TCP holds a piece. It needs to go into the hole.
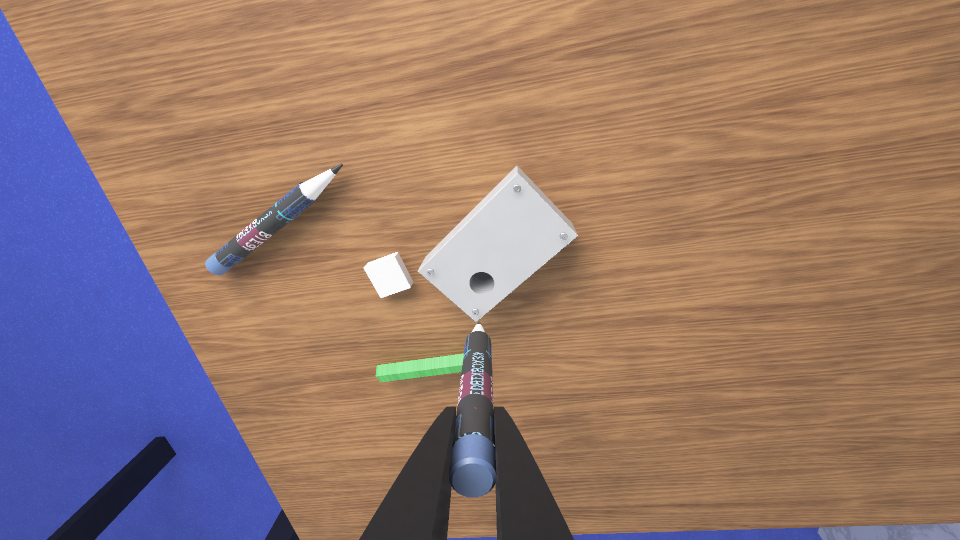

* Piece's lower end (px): [478, 322]
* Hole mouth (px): [481, 283]
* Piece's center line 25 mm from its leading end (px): [478, 341]
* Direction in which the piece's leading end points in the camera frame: [0.00, -0.23, 0.97]
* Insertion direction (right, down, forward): [0.07, -0.40, 0.91]
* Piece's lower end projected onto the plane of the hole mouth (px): [480, 313]
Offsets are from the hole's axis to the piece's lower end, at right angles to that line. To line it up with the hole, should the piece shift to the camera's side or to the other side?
the camera's side
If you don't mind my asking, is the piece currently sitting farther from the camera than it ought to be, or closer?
farther
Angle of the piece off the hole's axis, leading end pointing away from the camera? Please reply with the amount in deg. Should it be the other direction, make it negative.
+11
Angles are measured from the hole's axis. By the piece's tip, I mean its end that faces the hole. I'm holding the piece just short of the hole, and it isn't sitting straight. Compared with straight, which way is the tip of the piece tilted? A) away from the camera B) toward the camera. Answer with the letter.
A
